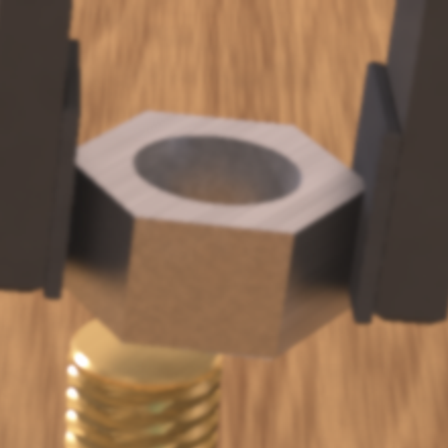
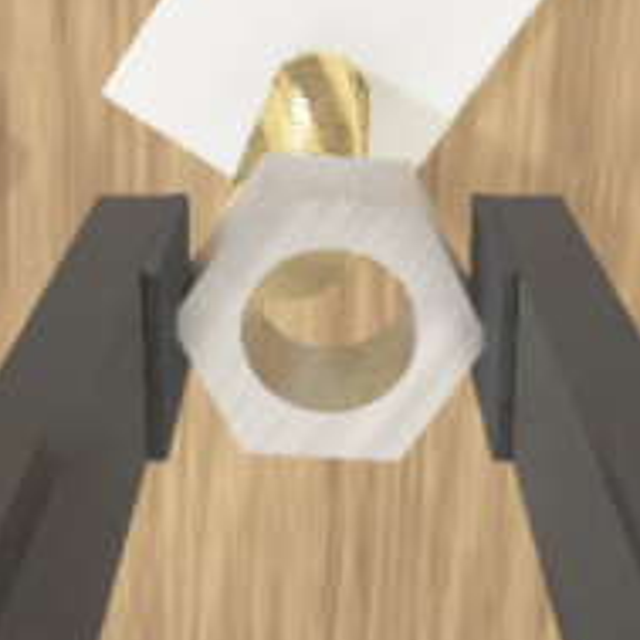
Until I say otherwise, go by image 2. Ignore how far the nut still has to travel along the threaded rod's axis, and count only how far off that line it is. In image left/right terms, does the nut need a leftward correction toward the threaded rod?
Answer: Yes
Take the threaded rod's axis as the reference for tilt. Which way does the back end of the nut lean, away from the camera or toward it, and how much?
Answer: Toward the camera, 2 degrees.
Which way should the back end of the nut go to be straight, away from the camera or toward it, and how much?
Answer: Away from the camera, 2 degrees.
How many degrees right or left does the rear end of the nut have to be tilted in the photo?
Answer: 3° left.
